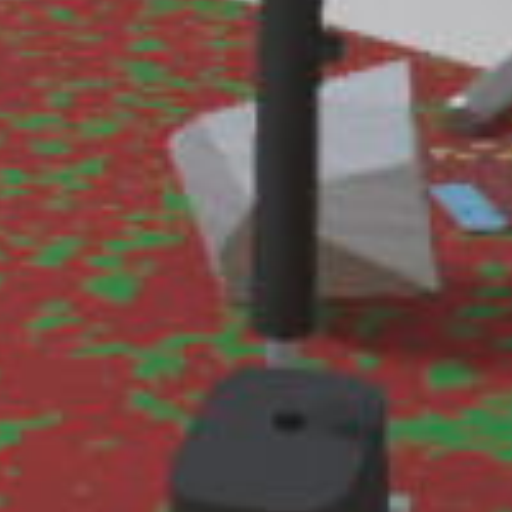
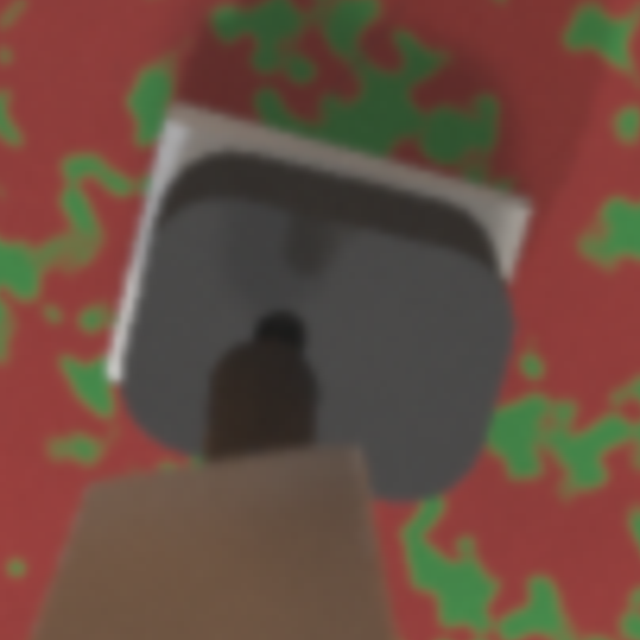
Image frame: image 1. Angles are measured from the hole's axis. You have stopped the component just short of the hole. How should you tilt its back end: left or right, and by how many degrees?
Left, 4°

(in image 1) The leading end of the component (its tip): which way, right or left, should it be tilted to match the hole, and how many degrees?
Right, 4°

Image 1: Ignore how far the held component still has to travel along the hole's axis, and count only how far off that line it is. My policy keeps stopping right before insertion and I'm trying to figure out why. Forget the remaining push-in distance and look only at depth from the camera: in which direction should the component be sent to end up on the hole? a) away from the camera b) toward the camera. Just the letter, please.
b

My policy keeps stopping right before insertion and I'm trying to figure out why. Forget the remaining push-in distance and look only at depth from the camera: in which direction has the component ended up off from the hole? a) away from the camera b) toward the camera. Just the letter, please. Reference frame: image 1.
a
